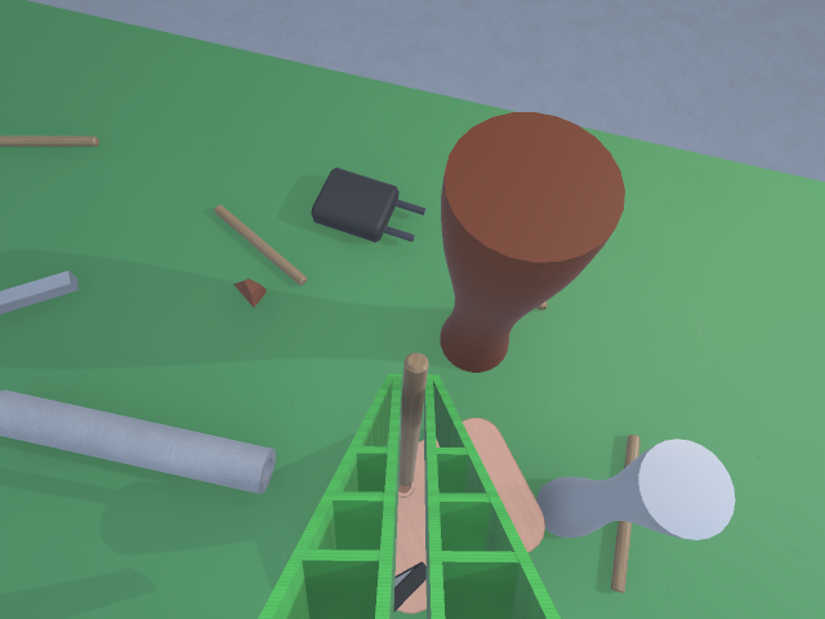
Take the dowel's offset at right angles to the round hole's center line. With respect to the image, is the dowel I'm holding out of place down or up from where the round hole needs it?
down
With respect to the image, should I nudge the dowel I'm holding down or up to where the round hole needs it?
up
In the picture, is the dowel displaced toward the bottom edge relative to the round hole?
Yes
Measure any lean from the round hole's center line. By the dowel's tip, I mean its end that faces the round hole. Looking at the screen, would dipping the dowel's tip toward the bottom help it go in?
No
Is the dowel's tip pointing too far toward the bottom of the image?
Yes
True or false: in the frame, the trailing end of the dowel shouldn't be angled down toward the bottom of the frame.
False
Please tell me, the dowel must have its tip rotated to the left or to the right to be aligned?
To the right.
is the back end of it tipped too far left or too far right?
right
